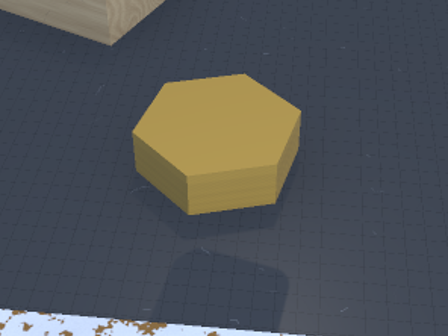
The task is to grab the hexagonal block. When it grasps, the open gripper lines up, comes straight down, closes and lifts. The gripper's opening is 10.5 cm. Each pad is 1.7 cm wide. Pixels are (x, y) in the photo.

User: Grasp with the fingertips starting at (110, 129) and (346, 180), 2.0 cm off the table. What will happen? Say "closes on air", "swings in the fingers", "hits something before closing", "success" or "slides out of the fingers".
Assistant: success
